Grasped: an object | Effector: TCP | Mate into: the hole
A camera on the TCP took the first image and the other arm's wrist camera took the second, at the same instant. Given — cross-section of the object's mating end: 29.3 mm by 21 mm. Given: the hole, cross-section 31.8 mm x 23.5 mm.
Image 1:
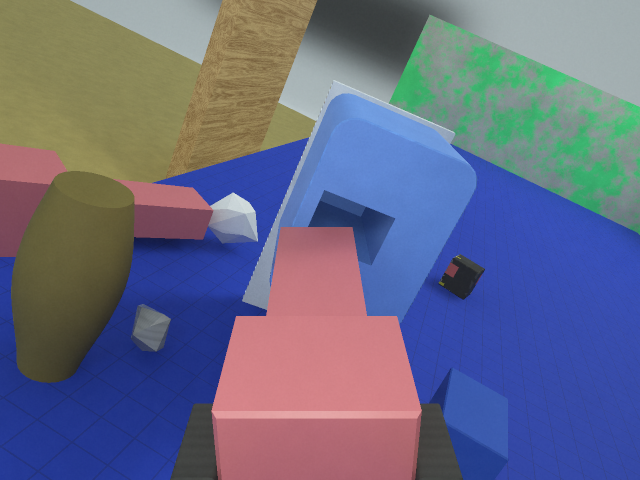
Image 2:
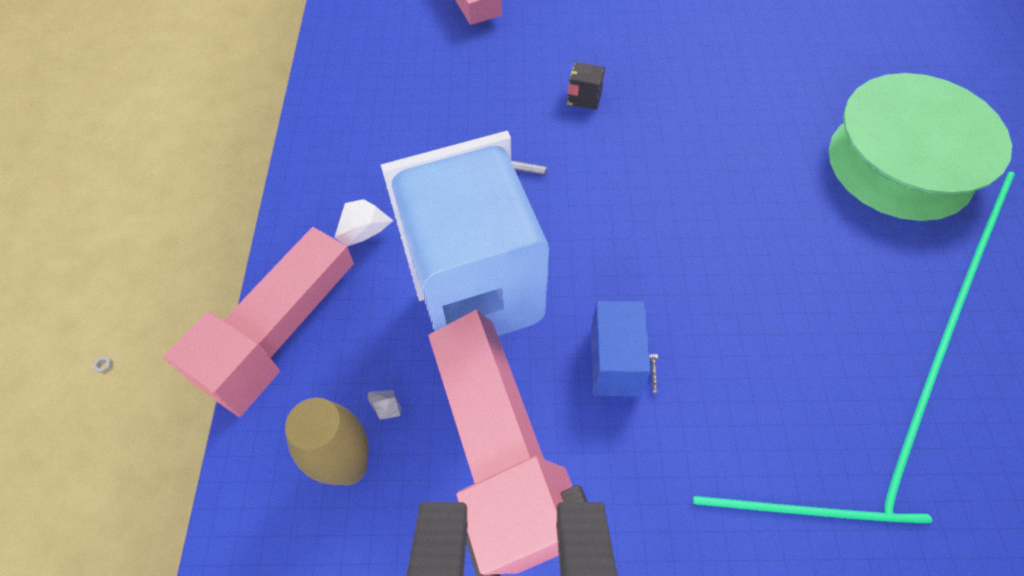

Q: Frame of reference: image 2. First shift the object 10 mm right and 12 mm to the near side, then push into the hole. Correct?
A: Not yet. Turn the object 23 degrees clockwise, as seen from its back end. Then make that move, and slide it straight in.
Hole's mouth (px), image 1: (348, 228)
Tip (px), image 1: (316, 250)
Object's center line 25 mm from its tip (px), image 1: (316, 278)
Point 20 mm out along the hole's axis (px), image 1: (351, 249)
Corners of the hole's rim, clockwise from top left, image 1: (324, 189), (395, 218), (371, 265), (302, 239)
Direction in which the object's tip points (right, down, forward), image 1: [0.00, -0.39, 0.92]
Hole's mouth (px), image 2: (474, 307)
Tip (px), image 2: (461, 328)
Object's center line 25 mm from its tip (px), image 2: (475, 369)
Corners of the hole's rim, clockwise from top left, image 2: (442, 305), (502, 287), (503, 309), (446, 327)
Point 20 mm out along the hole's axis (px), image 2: (485, 340)
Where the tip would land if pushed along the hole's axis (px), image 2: (459, 324)
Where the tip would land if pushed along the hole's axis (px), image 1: (316, 247)
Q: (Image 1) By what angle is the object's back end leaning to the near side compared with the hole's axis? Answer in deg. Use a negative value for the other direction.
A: 0
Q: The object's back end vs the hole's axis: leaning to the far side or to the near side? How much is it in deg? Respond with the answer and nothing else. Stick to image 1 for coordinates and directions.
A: 0 degrees
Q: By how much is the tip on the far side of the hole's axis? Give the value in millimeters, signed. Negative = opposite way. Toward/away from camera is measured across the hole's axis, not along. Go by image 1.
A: 7
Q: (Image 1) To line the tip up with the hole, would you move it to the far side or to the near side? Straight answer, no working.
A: Near side
